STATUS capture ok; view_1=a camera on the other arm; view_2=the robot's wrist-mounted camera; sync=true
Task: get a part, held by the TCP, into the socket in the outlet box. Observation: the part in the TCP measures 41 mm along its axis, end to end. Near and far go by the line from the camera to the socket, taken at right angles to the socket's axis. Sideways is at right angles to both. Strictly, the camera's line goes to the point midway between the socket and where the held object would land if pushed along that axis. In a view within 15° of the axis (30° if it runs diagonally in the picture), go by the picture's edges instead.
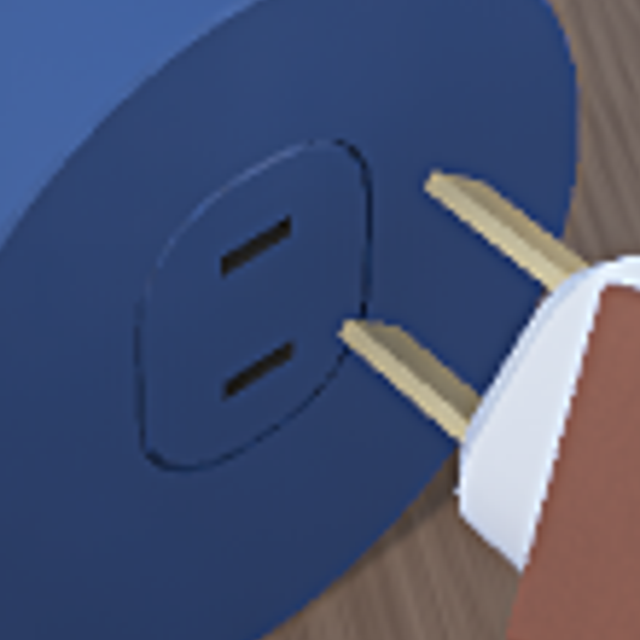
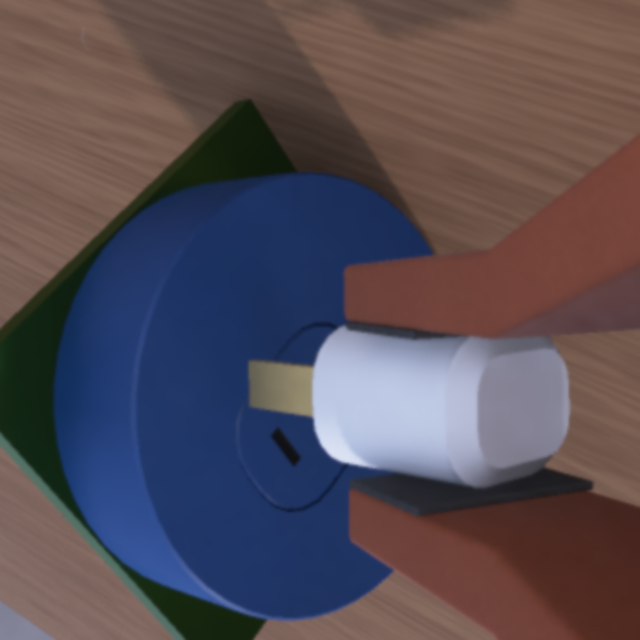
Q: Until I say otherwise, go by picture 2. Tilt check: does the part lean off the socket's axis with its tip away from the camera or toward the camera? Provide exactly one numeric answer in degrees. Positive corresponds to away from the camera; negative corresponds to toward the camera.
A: -1

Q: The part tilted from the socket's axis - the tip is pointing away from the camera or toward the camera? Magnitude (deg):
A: 1° toward

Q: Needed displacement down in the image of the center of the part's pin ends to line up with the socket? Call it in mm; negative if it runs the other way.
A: 5.0

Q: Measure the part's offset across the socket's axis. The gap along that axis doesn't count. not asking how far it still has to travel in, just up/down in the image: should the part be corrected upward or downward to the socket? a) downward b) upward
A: a

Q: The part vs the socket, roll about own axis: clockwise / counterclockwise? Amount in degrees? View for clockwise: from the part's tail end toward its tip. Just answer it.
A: 39° clockwise

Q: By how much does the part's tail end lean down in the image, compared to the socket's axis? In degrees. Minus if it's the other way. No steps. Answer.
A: 1

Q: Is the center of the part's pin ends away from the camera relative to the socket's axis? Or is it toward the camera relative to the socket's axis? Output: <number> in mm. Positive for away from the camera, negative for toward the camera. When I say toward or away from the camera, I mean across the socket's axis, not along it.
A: -9.6

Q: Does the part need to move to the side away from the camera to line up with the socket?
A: Yes
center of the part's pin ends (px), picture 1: x=408, y=255
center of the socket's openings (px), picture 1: x=257, y=309
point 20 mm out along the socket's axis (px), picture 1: x=446, y=468
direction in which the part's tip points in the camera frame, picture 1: [-0.61, -0.45, 0.66]
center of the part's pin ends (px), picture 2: x=286, y=378
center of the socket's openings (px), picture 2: x=310, y=415
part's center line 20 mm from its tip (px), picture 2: x=389, y=390
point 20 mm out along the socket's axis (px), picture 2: x=407, y=427
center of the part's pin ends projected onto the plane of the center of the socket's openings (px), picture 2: x=265, y=376
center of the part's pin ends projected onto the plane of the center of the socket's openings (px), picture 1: x=364, y=221
